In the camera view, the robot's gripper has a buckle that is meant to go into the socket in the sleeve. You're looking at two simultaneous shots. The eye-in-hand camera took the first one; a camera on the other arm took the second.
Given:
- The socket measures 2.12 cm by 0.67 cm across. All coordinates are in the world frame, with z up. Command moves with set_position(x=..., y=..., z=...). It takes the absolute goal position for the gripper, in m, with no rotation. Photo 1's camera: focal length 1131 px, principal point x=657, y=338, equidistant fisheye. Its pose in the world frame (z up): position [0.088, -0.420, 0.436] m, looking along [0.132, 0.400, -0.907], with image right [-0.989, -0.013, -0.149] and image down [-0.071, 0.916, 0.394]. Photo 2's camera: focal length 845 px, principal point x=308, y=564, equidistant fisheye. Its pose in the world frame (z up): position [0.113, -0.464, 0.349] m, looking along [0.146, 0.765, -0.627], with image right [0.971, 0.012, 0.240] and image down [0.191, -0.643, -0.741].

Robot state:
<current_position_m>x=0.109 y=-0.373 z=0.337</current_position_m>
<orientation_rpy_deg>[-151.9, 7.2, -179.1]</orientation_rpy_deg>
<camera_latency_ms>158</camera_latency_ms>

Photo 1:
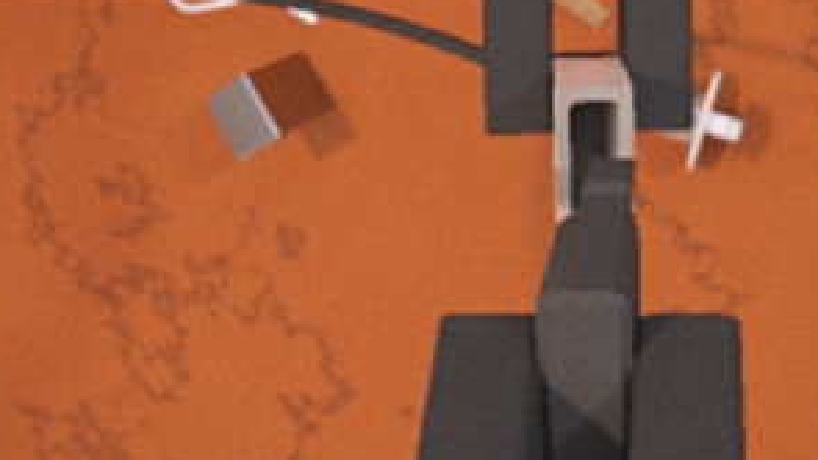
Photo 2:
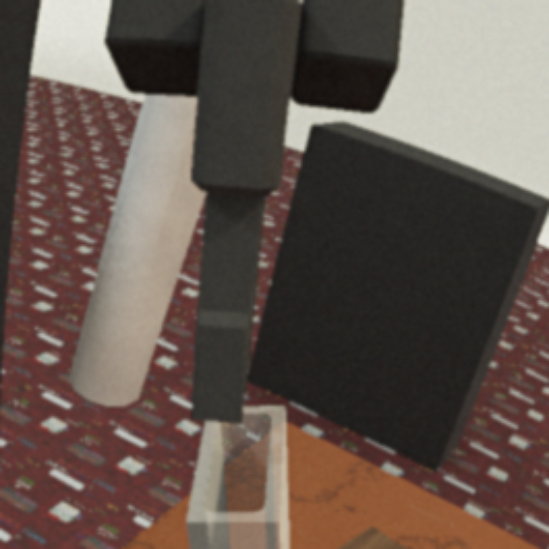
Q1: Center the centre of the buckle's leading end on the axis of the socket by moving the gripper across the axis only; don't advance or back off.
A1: set_position(x=0.111, y=-0.377, z=0.337)
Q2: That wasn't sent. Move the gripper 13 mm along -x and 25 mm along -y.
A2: set_position(x=0.096, y=-0.398, z=0.337)
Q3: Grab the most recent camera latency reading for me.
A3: 158 ms
